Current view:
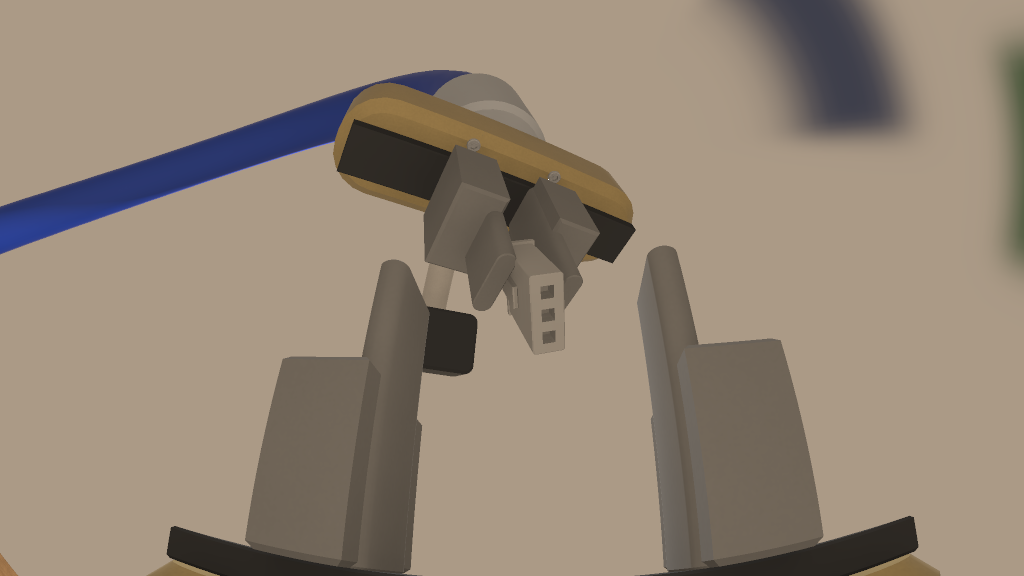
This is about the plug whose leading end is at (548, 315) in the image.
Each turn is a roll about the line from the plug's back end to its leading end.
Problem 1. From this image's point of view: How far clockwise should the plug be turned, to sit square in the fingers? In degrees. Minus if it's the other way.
26
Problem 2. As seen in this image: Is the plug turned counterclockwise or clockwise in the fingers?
Counterclockwise
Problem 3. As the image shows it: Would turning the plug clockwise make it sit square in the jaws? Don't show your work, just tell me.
Yes
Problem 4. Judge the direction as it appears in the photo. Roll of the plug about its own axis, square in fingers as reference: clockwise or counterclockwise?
Counterclockwise
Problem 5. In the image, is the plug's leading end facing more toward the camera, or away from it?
Toward
